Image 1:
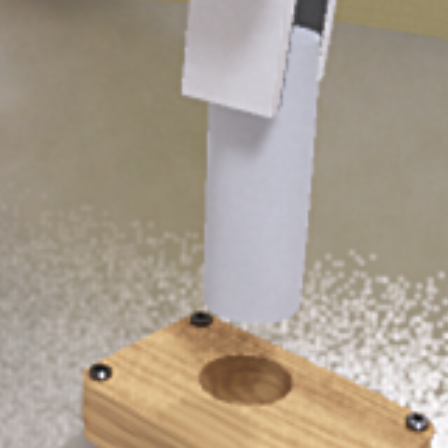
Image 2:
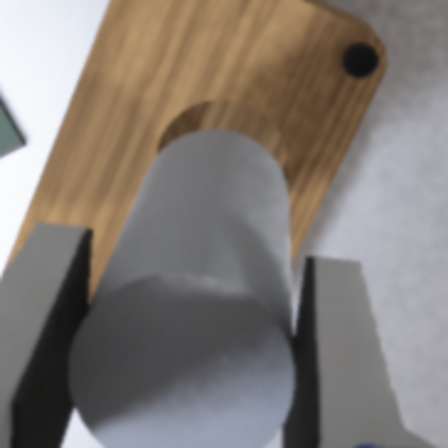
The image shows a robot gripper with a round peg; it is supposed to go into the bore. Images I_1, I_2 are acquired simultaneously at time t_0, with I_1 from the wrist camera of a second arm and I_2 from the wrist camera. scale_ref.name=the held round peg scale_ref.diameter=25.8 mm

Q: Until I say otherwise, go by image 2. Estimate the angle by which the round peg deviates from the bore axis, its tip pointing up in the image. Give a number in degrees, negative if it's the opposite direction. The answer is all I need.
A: 0
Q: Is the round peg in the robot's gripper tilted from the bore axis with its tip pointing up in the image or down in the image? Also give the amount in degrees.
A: 0°
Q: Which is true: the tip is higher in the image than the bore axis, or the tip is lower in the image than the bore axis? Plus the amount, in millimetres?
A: 0 mm
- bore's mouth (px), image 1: [245, 379]
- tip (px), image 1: [251, 299]
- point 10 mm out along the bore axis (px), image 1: [247, 348]
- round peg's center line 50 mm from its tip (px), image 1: [261, 117]
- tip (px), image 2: [215, 201]
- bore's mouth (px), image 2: [221, 165]
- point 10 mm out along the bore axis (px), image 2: [219, 179]
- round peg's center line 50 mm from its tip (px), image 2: [194, 309]
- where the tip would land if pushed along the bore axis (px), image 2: [221, 165]
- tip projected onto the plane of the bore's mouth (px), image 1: [245, 379]
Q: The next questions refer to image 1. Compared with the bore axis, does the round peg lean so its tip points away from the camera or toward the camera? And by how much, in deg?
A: 0°
